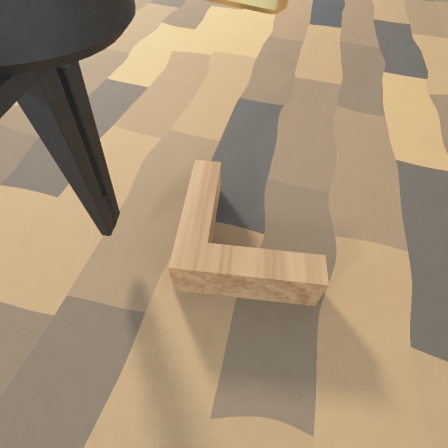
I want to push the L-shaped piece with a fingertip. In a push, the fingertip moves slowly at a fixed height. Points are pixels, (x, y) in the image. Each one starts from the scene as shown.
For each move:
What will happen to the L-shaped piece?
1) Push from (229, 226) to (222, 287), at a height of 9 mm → It slides along with almost no turn.
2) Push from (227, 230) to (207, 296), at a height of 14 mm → It slides along with almost no turn.
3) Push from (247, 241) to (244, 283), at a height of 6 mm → It slides, and turns clockwise by about 15° (seen from above).
